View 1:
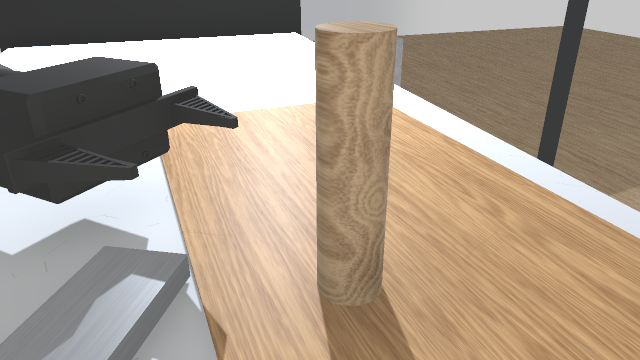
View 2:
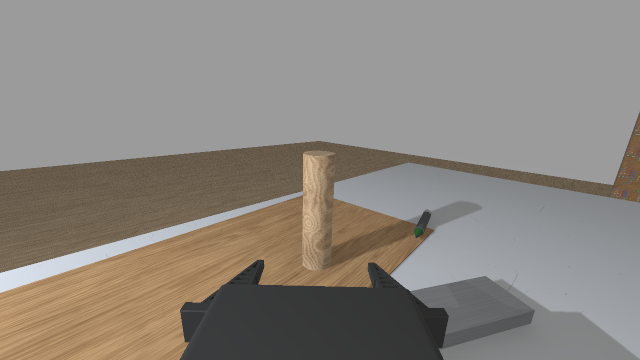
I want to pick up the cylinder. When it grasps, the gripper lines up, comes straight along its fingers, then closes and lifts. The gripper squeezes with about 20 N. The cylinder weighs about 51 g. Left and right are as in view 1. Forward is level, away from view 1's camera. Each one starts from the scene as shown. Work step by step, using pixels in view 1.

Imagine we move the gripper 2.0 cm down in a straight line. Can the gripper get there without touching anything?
Path of the gripper's tip: (191, 144) to (195, 181)
Height above the table: 5.6 cm to 3.6 cm
Nothing is in the way.
Answer: Yes.

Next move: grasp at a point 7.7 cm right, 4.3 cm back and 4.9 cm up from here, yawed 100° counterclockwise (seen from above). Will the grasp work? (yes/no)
Open fingertips: (268, 58) and (451, 68)
Their height above the table: 10.5 cm
Way in: clear.
The fingers overlap it by 1.2 cm from their tips.
Width at the pads: 2.9 cm
Once gripped, the pads press on it about 15° from head-on.
Weight: about 51 g
Center of mass: (352, 171)
The pads can hold that.
Answer: yes

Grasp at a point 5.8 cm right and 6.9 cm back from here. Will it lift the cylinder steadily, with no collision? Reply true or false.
Open fingertips: (250, 259) and (343, 175)
Their height above the table: 5.6 cm
Way in: a finger hits the cylinder at (321, 175).
Answer: false
